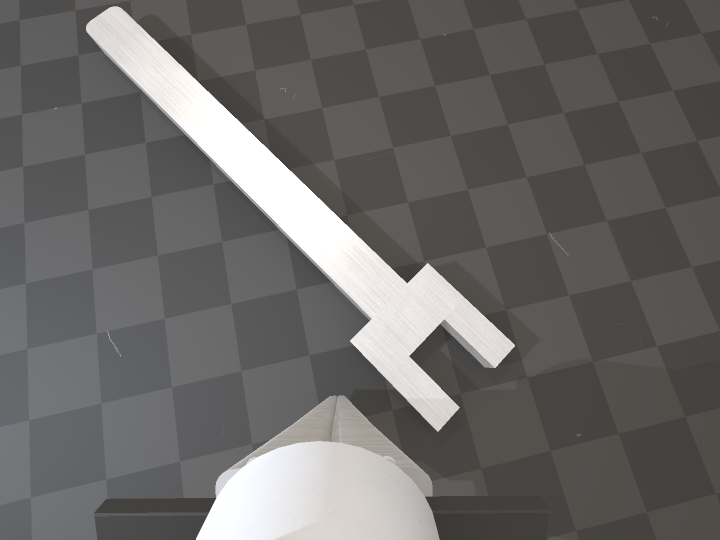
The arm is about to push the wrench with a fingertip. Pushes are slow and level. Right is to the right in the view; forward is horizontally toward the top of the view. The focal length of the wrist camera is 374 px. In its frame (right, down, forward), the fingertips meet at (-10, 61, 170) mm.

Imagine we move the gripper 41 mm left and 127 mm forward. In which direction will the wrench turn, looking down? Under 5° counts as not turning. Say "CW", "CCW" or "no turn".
no turn

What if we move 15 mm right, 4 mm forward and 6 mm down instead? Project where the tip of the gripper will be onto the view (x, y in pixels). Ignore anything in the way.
(369, 392)

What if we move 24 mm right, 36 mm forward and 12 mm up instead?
(390, 320)

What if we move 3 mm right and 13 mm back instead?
(344, 433)
